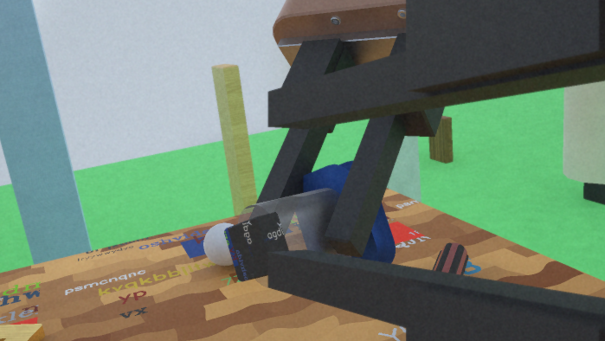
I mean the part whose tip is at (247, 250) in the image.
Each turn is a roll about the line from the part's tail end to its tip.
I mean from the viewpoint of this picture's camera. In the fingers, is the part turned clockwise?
No
